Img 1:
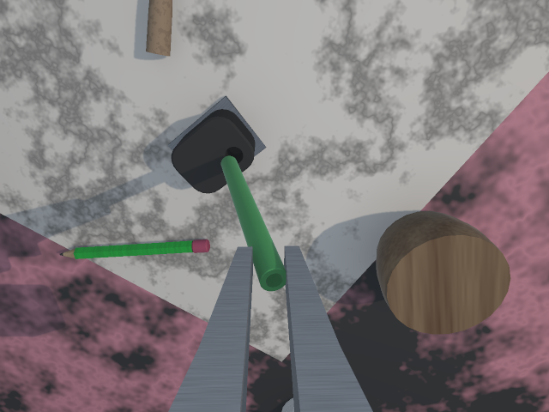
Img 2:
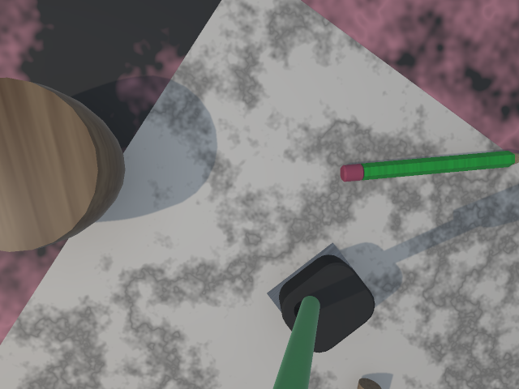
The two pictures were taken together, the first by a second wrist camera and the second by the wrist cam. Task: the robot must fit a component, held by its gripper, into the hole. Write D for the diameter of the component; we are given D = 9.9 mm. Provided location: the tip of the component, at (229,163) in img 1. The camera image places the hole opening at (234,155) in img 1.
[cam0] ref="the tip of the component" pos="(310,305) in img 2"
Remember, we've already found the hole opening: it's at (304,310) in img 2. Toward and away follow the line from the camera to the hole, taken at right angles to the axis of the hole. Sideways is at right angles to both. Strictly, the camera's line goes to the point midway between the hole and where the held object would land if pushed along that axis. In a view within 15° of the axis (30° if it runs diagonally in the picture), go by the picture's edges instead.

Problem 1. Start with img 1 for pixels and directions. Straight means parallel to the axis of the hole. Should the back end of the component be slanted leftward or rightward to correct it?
It should be slanted leftward.

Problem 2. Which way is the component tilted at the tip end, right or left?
Left

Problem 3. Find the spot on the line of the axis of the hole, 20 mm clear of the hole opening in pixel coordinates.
(231,167)

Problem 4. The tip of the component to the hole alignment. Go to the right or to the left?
Right

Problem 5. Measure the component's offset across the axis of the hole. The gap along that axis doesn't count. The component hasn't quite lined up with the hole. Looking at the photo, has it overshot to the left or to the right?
It has overshot to the left.

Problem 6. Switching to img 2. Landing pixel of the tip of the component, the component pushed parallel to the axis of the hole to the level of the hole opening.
(309,303)

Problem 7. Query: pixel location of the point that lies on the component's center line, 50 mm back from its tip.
(300,346)

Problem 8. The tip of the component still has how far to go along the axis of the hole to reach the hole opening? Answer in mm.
3 mm

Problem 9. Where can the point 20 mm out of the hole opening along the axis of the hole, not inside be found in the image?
(310,326)

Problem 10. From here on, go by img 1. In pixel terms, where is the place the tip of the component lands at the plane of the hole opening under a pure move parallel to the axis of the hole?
(229,161)

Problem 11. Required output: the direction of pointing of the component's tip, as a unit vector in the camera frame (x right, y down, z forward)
[-0.25, -0.46, 0.85]

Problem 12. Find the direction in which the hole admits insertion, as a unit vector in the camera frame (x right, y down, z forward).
[-0.02, -0.45, 0.89]

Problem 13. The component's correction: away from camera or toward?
Toward the camera.

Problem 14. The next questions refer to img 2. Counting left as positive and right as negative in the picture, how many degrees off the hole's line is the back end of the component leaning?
12°

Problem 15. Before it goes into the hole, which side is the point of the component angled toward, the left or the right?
It's angled toward the right.

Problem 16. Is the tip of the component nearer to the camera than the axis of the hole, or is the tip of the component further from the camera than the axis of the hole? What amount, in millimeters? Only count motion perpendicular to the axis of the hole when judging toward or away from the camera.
Nearer, 3 mm
